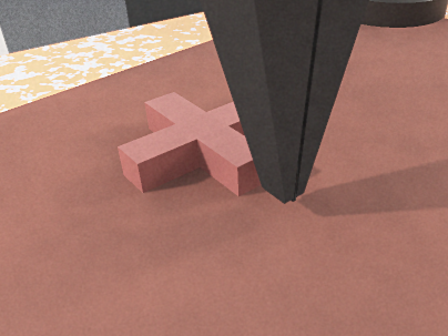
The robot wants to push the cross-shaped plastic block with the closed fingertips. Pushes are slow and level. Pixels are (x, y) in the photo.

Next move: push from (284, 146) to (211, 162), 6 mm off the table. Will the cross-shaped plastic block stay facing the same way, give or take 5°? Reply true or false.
false
